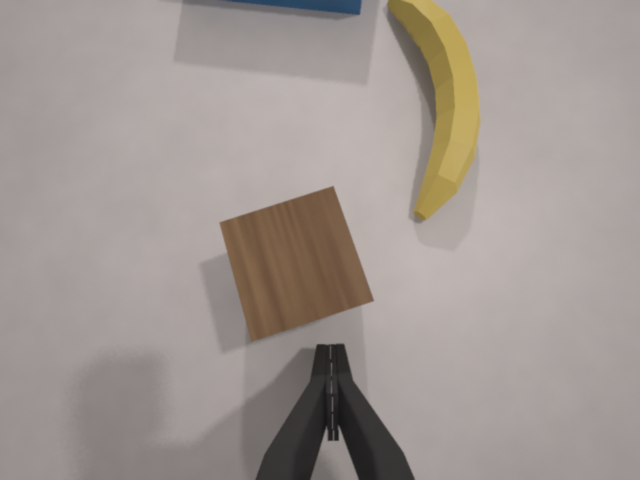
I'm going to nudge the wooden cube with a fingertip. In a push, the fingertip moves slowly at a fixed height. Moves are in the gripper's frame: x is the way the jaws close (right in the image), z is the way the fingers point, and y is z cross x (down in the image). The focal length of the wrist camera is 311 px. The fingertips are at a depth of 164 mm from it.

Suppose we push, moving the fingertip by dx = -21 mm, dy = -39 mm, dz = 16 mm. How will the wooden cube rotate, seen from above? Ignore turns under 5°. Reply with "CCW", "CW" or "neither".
CW
